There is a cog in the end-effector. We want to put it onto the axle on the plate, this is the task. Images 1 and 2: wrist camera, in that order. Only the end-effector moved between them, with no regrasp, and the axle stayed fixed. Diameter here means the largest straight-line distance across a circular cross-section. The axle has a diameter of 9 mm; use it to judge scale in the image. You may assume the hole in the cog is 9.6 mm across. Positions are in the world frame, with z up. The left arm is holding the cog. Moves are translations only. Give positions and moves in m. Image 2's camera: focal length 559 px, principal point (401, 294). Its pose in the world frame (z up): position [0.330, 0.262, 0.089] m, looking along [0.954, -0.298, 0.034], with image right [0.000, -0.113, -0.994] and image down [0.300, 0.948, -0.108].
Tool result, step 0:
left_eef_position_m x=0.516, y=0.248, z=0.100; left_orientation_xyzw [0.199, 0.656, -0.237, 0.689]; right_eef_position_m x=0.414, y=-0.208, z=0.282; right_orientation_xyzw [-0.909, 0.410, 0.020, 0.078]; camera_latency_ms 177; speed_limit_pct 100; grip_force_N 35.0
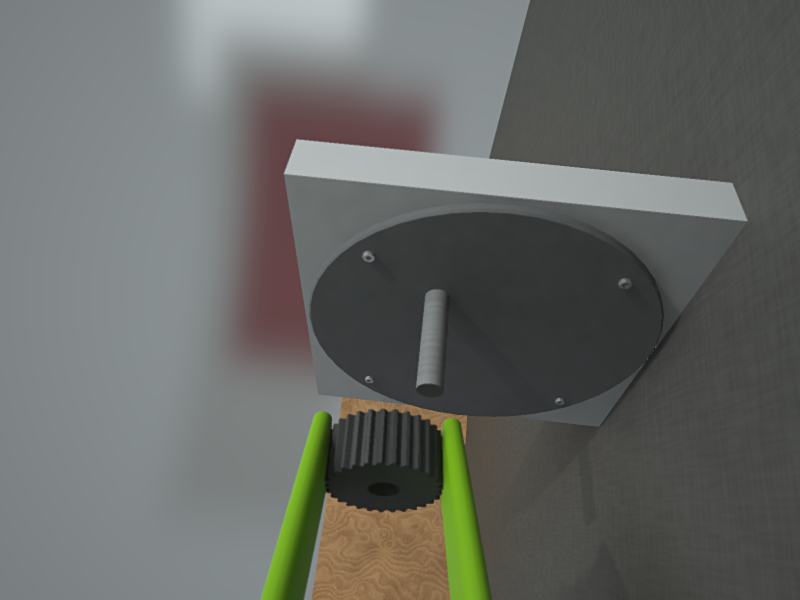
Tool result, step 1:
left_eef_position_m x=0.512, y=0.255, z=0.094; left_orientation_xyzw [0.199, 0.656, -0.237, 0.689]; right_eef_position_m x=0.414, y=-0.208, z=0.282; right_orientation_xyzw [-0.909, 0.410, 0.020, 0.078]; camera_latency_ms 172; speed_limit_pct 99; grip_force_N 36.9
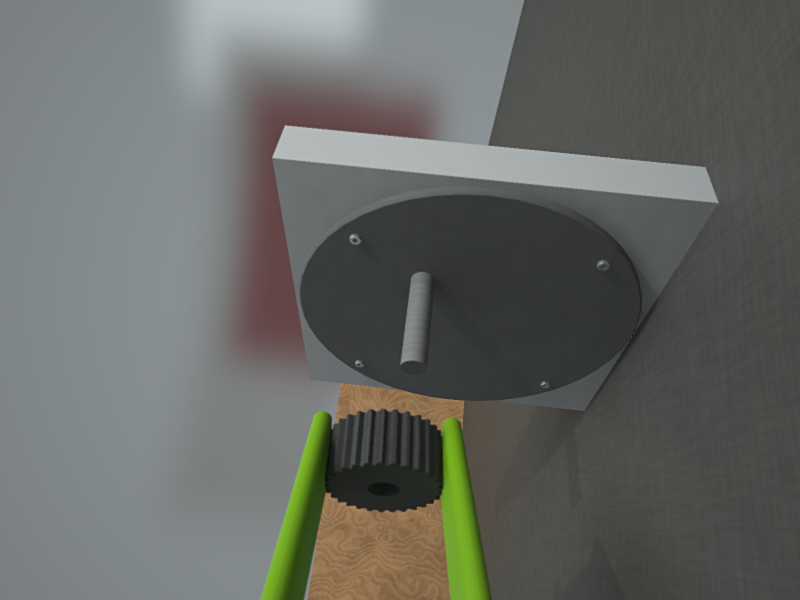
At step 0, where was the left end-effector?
x=0.516, y=0.248, z=0.100
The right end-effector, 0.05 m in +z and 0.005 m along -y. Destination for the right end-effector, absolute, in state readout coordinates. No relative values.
x=0.414, y=-0.213, z=0.332
